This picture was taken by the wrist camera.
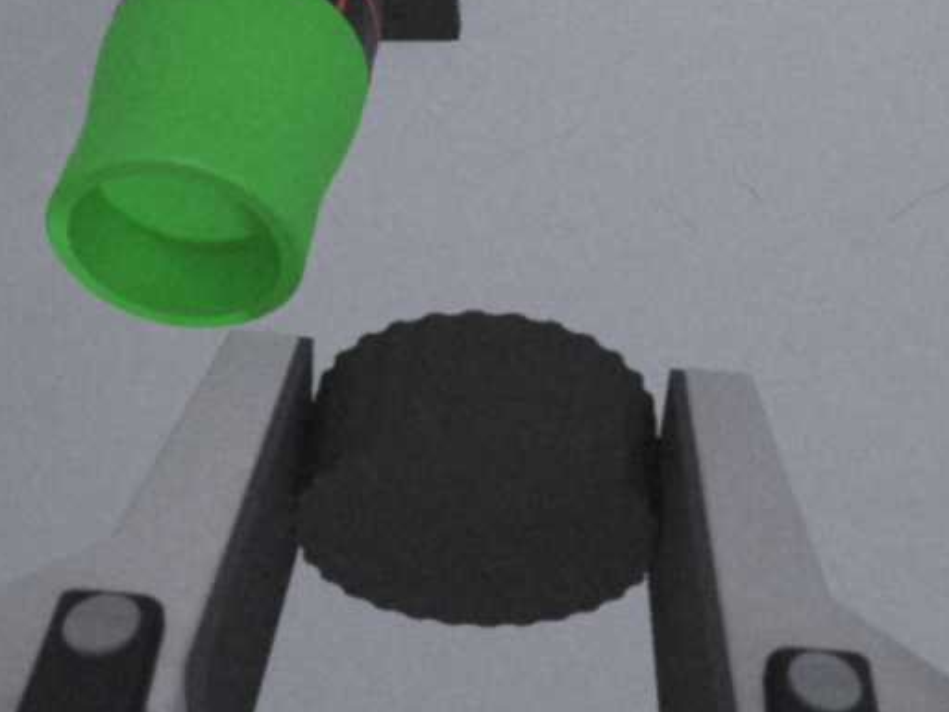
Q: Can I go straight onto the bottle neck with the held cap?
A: Not yet. Move the held cap 33.3 mm to the left and 1.8 mm toward the viewer. Then push it straight on.
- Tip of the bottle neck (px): (175, 250)
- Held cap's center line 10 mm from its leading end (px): (478, 512)
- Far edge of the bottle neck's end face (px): (169, 324)
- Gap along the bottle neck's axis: 12.0 mm
